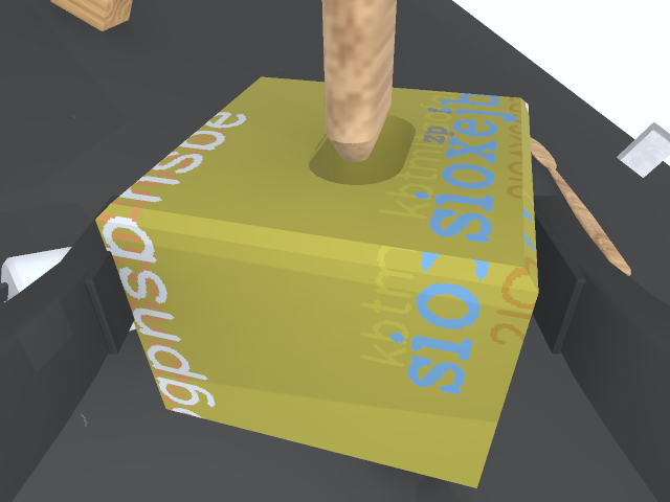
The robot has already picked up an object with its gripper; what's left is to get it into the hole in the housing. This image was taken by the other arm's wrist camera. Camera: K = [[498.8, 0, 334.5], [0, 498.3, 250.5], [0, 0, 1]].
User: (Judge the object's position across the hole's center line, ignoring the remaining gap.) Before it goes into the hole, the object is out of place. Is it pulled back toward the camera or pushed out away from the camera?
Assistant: Pulled back
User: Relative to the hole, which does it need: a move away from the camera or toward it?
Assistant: away
